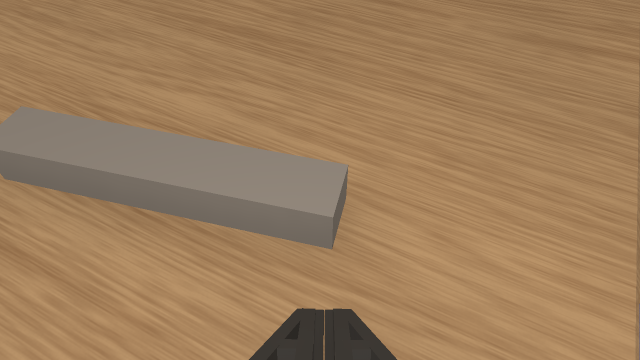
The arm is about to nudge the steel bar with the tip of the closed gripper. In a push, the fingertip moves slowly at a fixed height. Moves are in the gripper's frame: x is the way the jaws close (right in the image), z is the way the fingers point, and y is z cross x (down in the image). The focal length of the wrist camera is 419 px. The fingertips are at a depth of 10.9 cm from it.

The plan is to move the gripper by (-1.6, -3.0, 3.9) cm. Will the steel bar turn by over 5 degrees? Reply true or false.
true

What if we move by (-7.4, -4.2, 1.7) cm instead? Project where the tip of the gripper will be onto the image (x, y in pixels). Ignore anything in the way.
(64, 163)

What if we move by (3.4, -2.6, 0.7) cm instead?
(456, 232)
